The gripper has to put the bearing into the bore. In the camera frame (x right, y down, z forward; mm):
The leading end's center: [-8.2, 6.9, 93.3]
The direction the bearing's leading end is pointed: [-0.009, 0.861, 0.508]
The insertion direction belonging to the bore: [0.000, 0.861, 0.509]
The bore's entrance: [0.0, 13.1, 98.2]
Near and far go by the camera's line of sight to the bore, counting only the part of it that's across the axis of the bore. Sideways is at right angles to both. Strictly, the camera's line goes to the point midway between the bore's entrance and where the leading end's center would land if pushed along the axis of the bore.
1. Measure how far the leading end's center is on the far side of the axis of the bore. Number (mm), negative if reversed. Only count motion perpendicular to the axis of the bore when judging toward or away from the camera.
-1

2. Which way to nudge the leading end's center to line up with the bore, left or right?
right

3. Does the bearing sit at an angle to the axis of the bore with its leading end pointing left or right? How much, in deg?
left, 0.5°
